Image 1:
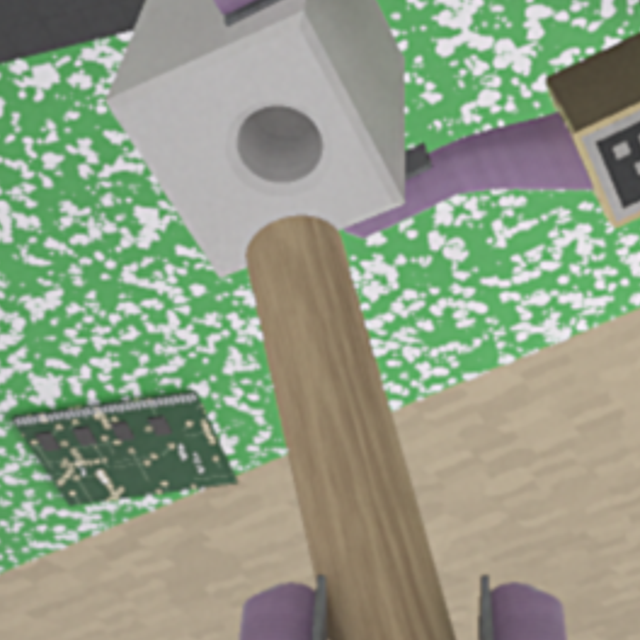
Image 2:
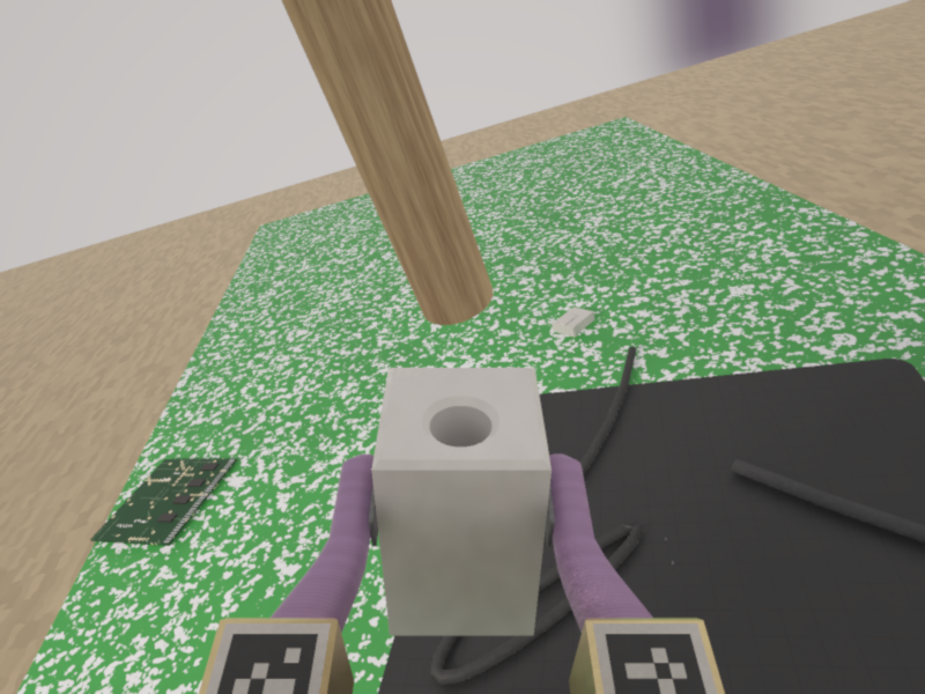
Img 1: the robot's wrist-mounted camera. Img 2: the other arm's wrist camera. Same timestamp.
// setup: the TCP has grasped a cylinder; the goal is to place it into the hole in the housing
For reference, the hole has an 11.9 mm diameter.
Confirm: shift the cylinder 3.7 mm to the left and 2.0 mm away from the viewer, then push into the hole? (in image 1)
Not yet. Swing the cylinder's rear end 15.3° to the left and 11.2° toward the viewer, pivoting on its leading end. Then make that move, and slide it straight in.
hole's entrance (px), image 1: (279, 149)
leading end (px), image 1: (294, 251)
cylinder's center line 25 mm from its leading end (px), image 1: (335, 414)
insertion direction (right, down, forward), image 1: [0.00, -0.60, 0.80]
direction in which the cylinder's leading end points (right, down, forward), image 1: [-0.23, -0.75, 0.62]
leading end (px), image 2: (457, 300)
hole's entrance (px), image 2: (460, 420)
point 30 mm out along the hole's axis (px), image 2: (460, 278)
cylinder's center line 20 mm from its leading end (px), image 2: (413, 189)
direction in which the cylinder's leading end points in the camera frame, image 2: [0.30, 0.73, 0.61]
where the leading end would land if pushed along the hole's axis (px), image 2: (458, 435)
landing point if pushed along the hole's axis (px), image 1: (308, 141)
